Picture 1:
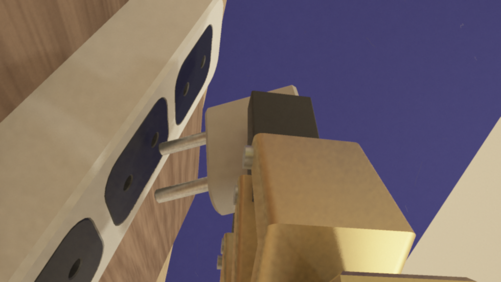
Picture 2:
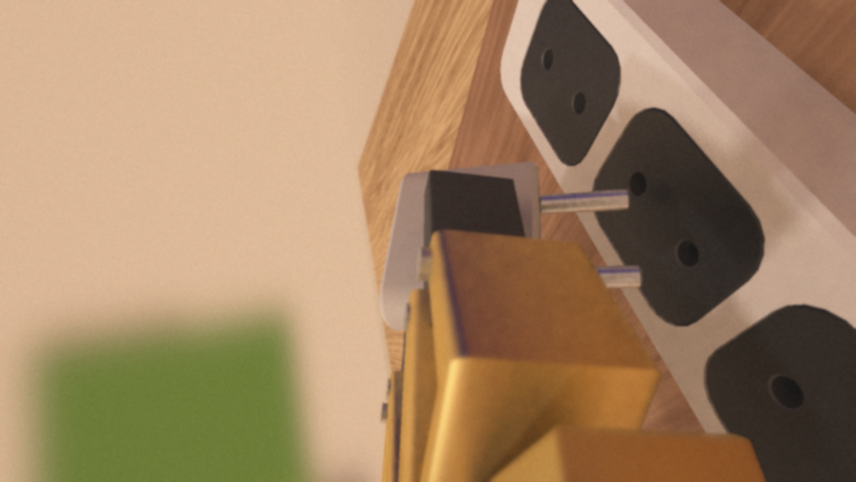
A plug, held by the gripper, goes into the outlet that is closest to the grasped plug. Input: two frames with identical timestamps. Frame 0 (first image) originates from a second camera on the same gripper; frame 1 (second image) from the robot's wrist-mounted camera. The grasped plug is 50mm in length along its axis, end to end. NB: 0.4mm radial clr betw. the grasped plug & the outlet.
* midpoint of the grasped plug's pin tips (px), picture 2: (634, 235)
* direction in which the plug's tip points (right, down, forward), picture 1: [-0.96, 0.25, 0.12]
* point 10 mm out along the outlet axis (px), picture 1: (170, 169)
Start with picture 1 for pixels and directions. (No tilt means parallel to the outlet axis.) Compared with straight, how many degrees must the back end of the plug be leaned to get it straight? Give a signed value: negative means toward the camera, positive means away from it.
+11°
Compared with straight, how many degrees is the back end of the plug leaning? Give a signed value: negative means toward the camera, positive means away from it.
-11°
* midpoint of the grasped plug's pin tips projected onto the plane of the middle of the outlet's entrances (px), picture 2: (664, 231)
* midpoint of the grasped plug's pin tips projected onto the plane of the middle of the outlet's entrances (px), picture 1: (138, 164)
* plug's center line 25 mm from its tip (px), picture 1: (231, 153)
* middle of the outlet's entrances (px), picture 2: (660, 217)
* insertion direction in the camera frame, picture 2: [0.95, -0.13, 0.29]
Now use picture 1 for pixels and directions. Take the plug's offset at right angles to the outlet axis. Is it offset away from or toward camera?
Toward
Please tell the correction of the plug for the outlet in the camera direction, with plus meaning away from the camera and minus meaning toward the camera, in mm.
+2.4 mm
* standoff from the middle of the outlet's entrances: 7.3 mm
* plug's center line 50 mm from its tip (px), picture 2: (400, 246)
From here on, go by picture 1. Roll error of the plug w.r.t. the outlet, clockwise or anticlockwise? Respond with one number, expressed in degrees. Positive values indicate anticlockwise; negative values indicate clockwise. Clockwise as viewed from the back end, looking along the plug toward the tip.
0
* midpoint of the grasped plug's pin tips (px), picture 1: (158, 171)
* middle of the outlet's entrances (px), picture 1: (142, 160)
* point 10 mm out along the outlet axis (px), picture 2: (619, 223)
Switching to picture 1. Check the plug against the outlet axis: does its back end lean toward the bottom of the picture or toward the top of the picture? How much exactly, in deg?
up, 31 degrees
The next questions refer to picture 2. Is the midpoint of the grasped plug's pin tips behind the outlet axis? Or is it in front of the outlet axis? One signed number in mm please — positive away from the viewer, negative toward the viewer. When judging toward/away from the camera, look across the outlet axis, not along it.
-0.4
